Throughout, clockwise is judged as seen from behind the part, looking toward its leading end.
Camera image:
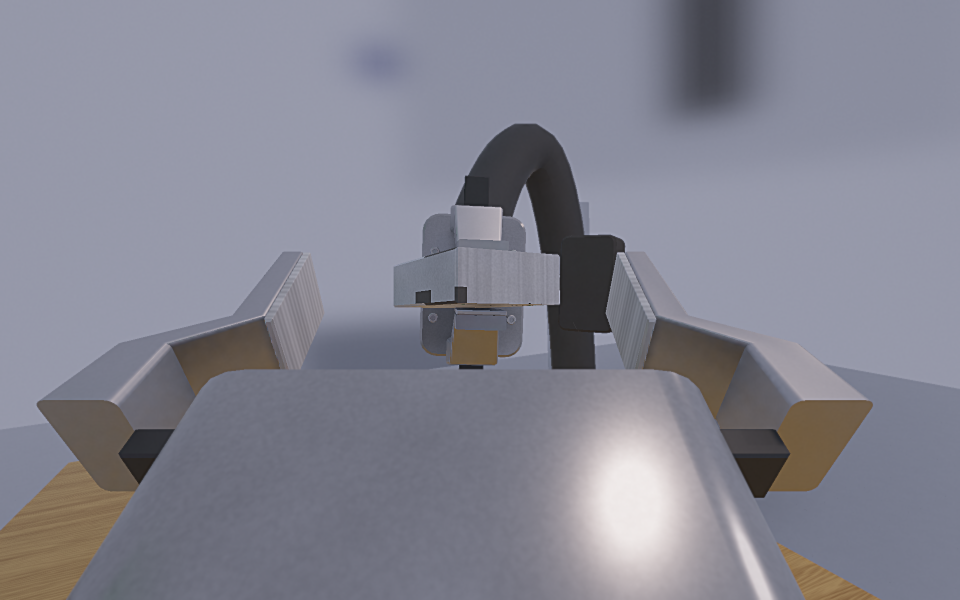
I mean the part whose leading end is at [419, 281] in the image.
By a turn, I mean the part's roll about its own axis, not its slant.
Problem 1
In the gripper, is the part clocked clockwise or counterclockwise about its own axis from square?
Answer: clockwise
